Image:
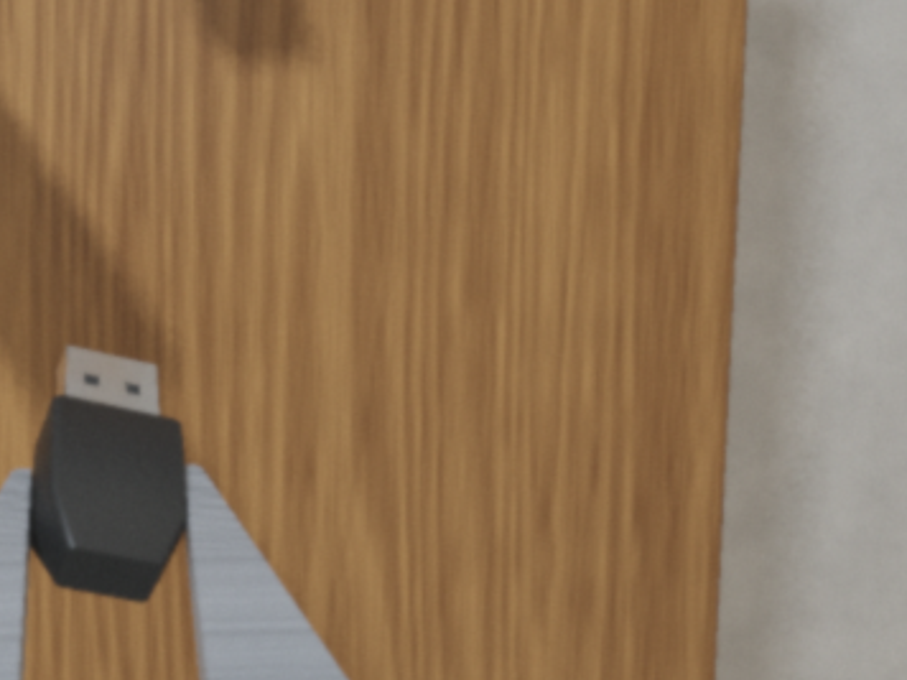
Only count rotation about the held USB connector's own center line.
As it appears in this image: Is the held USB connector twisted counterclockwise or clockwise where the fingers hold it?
Clockwise
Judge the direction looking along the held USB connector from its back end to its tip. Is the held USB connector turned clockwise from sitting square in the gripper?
Yes
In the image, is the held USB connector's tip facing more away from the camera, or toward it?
Away
